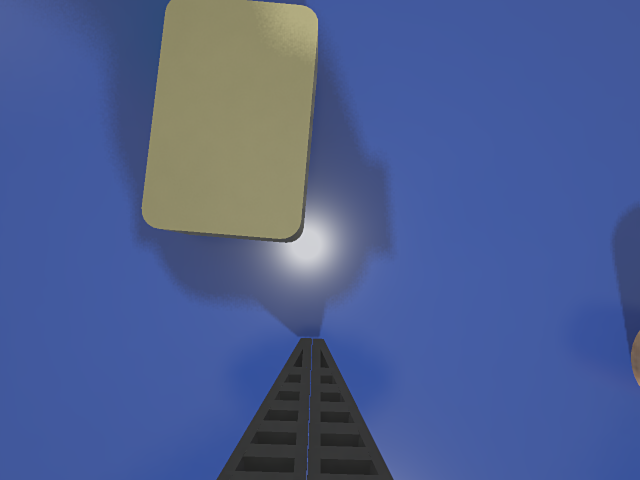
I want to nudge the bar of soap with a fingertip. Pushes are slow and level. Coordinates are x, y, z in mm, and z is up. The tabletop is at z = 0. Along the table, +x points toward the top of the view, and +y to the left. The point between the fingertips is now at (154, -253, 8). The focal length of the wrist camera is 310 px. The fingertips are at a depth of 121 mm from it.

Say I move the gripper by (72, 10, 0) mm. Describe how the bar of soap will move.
It slides, and turns counterclockwise by about 10° (seen from above).

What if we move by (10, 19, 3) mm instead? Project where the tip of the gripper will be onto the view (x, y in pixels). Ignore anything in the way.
(262, 323)
